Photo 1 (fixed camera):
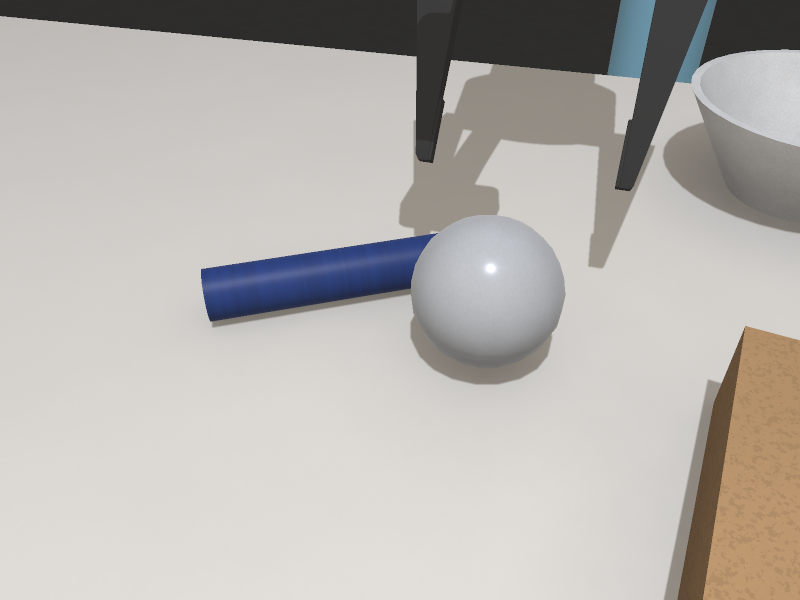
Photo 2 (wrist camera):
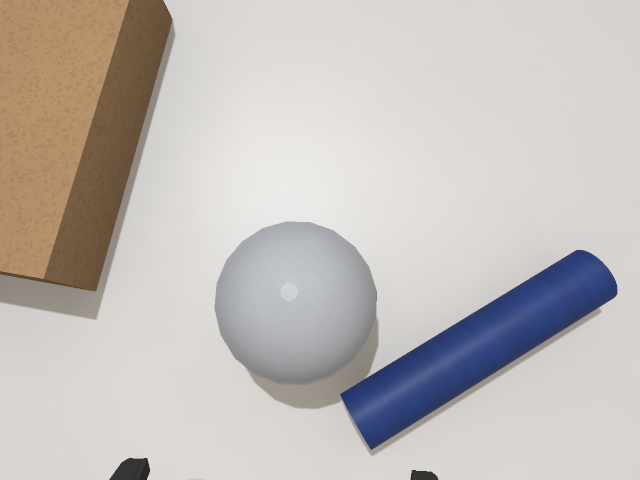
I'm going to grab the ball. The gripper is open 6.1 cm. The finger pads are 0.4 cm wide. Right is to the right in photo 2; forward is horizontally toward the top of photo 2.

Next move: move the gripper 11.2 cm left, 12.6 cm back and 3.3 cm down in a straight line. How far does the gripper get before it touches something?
About 5.8 cm
